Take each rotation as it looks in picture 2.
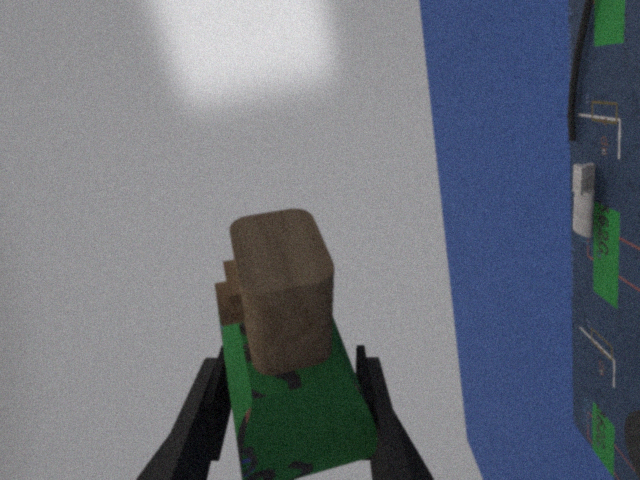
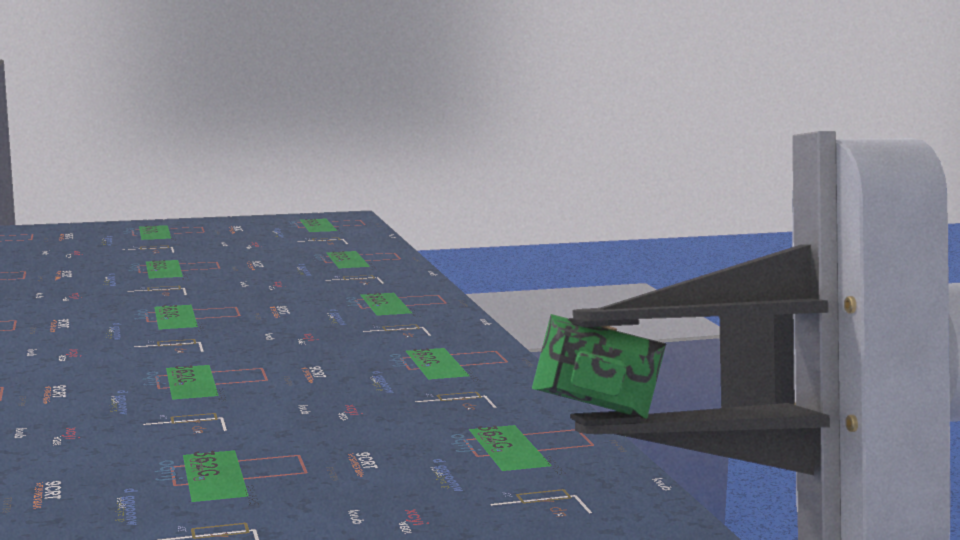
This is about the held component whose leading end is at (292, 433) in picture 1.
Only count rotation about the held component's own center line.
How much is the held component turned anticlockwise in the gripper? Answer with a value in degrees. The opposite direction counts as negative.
-15
